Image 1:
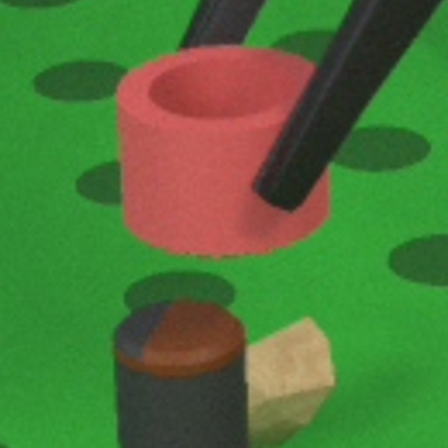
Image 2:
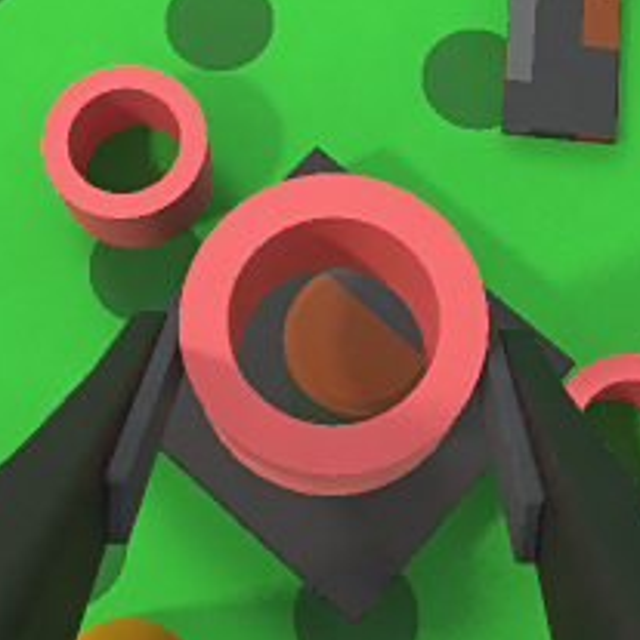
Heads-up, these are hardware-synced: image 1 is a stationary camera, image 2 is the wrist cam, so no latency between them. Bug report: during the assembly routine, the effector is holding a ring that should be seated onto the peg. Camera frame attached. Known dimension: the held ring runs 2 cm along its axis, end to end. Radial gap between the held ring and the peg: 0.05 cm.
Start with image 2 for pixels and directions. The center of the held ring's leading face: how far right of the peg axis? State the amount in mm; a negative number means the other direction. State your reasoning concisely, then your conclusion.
Leading end at (331, 358), peg at (361, 335)
Gap along the axis ≈ 19.7 mm
Pushed straight on, it lands at (330, 388)
Its miss has a component of 31.5 px left
Scale that way ≈ 7.71 px/mm
Offset = 31.5 / 7.71 = 4.1 mm
So: -4.1

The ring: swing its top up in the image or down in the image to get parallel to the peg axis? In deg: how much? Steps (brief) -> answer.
Leading end at (331, 358)
20 mm back along its center line: (333, 319)
If it were straight, that would be at (333, 319)
The difference has a component of 0.0 px up in the image
At about 9.64 px/mm, that's 0.0 / 9.64 = 0.0 mm
Its top leans asin(0.0 / 20) = 0° that way
So: 0°

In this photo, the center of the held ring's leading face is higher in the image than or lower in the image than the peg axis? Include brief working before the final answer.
Leading end at (331, 358), peg at (361, 335)
Gap along the axis ≈ 19.7 mm
Pushed straight on, it lands at (330, 388)
Its miss has a component of 53.2 px down in the image
Scale that way ≈ 7.58 px/mm
Offset = 53.2 / 7.58 = 7.0 mm
So: lower

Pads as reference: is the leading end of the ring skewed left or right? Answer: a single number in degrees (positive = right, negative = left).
0
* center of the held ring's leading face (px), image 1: (225, 210)
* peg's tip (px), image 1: (178, 325)
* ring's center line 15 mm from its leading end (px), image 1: (222, 120)
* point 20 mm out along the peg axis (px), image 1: (172, 208)
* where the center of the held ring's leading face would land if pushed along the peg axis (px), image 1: (230, 325)
